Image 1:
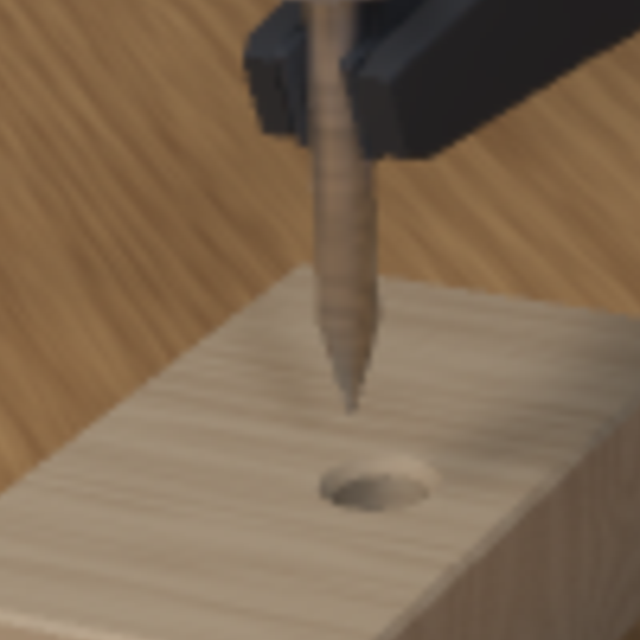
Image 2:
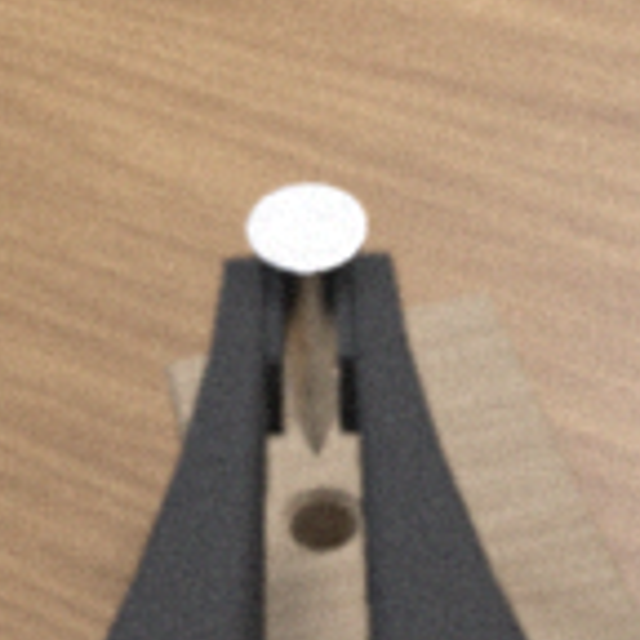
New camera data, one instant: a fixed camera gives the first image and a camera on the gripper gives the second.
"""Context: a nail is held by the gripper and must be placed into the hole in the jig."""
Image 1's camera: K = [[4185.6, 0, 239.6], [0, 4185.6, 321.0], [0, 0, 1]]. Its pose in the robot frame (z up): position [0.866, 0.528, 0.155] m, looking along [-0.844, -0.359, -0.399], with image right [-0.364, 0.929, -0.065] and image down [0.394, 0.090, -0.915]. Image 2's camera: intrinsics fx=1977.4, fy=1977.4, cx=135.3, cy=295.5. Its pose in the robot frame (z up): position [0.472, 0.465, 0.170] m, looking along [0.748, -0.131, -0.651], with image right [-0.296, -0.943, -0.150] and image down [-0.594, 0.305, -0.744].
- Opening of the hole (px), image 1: (379, 483)
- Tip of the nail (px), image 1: (351, 410)
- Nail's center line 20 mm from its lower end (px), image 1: (342, 146)
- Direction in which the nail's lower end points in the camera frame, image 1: [0.04, 0.96, 0.29]
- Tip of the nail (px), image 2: (316, 454)
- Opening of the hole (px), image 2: (322, 519)
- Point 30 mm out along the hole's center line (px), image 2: (293, 301)
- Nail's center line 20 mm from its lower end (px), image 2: (310, 322)
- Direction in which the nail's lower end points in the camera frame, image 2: [0.09, 0.68, 0.73]
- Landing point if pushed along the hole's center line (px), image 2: (322, 500)
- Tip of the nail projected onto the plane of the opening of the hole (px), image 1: (356, 496)
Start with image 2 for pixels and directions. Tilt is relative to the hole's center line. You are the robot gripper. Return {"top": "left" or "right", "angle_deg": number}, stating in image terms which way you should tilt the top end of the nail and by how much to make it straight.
{"top": "left", "angle_deg": 3}
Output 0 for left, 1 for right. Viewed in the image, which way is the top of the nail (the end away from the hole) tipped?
1
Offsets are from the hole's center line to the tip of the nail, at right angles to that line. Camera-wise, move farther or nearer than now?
Nearer
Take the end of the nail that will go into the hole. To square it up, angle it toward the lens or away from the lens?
Toward the lens
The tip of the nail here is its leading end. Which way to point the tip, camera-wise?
Toward the camera.
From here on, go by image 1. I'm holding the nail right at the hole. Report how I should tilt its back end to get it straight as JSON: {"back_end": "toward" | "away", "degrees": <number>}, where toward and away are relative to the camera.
{"back_end": "toward", "degrees": 7}
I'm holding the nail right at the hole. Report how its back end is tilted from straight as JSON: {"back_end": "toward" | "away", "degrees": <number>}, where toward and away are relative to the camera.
{"back_end": "away", "degrees": 7}
